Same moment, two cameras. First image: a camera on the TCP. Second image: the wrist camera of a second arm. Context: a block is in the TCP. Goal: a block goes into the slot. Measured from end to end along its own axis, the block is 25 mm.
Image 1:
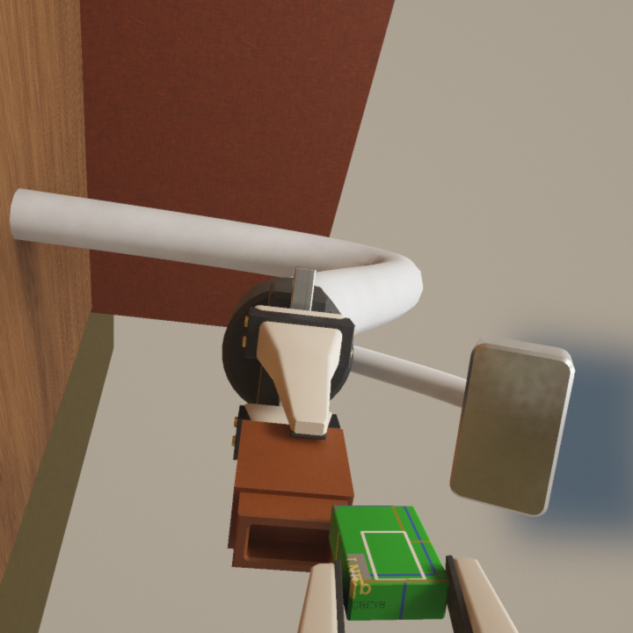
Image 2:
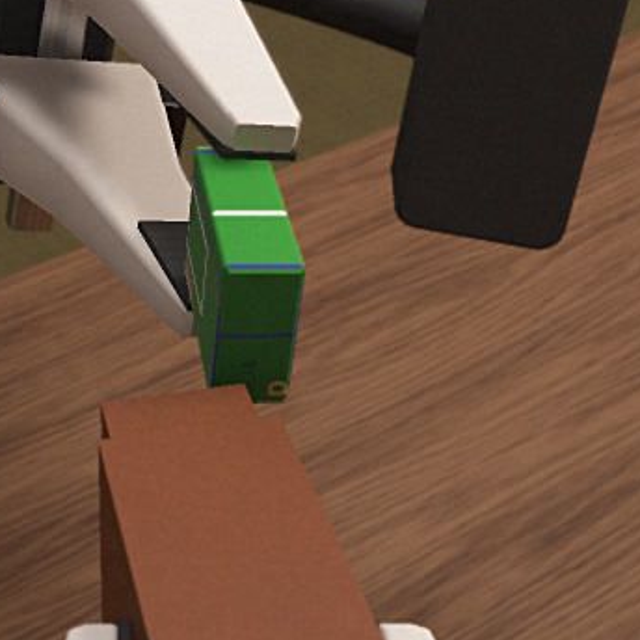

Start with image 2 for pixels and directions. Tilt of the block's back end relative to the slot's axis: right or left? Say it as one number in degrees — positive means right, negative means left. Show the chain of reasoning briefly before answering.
Leading end at [257, 340]
20 mm back along its center line: [229, 231]
If it were straight, that would be at [208, 239]
The difference has a component of 21.9 px right
At about 8.45 px/mm, that's 21.9 / 8.45 = 2.6 mm
Its back end leans asin(2.6 / 20) = 7° that way, so its leading end points left
Answer: 7
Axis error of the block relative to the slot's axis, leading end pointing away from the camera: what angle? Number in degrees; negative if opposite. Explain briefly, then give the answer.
Leading end at [257, 340]
20 mm back along its center line: [229, 231]
If it were straight, that would be at [208, 239]
The difference has a component of 0.9 px towards the camera
At about 7.0 px/mm, that's 0.9 / 7.0 = 0.1 mm
Its back end leans asin(0.1 / 20) = 0° that way
Answer: 0
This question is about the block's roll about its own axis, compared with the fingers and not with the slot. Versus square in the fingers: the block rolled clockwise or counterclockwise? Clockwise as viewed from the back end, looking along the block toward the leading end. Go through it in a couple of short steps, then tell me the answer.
Across its leading end, its midline runs from [222, 340] to [292, 340]
Square in the fingers, that would run from [223, 337] to [291, 344]
So it's rolled about 8° clockwise
Answer: Clockwise
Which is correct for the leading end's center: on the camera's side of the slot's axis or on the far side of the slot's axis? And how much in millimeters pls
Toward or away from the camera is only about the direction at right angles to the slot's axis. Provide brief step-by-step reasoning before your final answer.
Image 2: leading end at [257, 340], slot at [171, 483]
Image 1: leading end at [371, 521], slot at [290, 545]
Let g be the gap along the axis, d the offset away from image 2's camera, and s the offset to the right in image 2
s ≈ 14.0 mm
In image 2 it looks 10.6 mm out along the axis: 0.7 g - 0.71 d + 0.05 s = 10.6
In image 1 it looks 17.7 mm across the axis (right is positive): -0.9 d + 0.44 s = 17.7
Solving: g = 1.1 mm, d = -12.8 mm
Answer: 12.8 mm to the camera's side
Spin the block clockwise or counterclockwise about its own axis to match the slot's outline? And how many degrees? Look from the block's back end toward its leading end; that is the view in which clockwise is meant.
3° clockwise
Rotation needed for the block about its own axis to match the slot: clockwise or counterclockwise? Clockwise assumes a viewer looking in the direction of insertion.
Clockwise
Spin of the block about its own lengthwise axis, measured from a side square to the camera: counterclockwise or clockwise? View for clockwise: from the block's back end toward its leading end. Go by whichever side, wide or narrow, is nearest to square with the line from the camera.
Counterclockwise
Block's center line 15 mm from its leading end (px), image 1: [386, 566]
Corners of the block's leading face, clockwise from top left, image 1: [334, 506], [410, 506], [406, 536], [331, 535]
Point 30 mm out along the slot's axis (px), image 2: [119, 320]
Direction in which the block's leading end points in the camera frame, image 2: [0.06, 0.47, -0.88]
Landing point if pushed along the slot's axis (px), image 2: [260, 346]
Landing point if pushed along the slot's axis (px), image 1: [370, 518]
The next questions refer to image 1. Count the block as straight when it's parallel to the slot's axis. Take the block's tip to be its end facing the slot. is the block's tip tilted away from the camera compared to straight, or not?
yes
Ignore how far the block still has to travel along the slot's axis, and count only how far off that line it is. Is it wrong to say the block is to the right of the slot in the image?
No
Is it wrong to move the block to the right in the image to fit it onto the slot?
Yes
